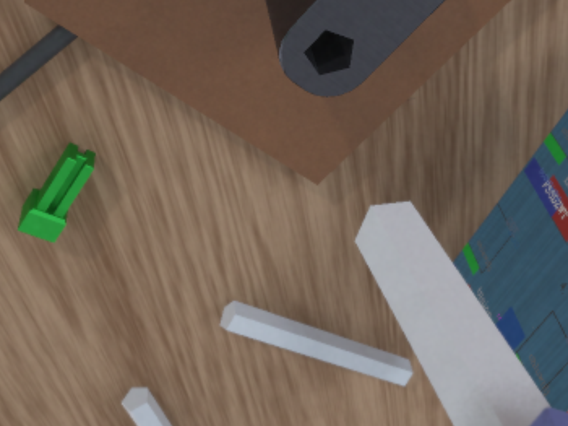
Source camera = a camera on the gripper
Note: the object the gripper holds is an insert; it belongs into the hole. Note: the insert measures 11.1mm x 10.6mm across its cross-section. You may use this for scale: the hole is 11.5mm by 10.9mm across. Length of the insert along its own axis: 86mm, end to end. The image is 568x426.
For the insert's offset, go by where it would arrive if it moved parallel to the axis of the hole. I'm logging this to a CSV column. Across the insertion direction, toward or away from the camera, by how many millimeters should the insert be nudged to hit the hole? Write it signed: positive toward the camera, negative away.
-1
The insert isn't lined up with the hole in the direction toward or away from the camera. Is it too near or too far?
Too near
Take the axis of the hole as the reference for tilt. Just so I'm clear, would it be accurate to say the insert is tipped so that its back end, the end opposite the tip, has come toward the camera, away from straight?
Yes
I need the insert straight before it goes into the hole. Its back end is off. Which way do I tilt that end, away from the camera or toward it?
Away from the camera.
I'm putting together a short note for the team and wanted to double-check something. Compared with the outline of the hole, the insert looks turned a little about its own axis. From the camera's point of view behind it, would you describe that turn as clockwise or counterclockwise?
Counterclockwise
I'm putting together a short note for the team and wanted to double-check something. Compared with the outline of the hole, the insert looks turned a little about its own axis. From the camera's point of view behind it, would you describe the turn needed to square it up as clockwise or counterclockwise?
Clockwise
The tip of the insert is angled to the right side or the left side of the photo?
It is angled to the left side.
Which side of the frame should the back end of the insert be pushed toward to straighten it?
Left
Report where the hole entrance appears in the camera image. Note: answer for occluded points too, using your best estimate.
(330, 53)
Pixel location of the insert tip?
(387, 227)
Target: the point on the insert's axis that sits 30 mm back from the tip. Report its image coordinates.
(464, 353)
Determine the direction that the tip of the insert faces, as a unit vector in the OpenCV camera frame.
[-0.31, -0.51, 0.81]
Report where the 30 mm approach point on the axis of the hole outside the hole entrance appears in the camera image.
(356, 129)
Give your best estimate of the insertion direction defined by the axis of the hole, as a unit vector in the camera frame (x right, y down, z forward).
[-0.19, -0.61, 0.77]
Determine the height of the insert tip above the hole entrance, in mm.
59 mm
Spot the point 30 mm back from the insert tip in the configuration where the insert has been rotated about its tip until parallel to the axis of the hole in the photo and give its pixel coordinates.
(437, 375)
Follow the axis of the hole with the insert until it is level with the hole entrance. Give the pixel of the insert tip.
(328, 50)
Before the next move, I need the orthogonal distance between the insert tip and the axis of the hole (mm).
1 mm
